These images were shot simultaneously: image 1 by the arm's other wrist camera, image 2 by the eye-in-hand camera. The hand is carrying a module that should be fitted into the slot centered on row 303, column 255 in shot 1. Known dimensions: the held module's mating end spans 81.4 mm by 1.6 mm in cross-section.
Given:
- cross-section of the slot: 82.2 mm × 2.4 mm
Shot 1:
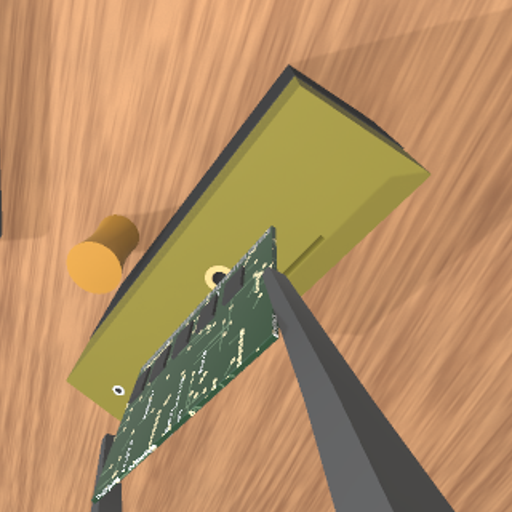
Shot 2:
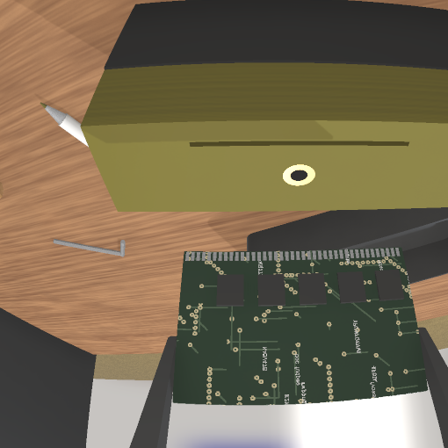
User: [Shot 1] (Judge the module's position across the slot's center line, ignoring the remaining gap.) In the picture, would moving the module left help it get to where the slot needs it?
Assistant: No
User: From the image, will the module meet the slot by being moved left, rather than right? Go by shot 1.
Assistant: No
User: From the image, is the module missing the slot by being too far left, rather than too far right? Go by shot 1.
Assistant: Yes
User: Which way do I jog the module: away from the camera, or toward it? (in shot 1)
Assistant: away
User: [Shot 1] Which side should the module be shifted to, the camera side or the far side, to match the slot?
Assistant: The far side, 15 mm.
